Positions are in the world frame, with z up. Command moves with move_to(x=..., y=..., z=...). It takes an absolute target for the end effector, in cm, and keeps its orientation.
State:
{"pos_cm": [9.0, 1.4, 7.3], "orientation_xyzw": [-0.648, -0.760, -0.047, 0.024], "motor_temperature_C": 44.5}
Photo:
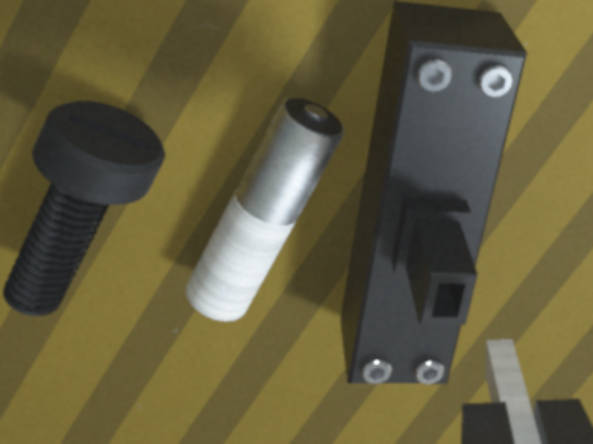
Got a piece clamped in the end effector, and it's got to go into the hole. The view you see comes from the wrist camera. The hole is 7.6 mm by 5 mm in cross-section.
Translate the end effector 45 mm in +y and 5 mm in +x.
move_to(x=9.5, y=5.9, z=7.3)
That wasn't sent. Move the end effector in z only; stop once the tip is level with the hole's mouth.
move_to(x=9.0, y=1.4, z=6.2)
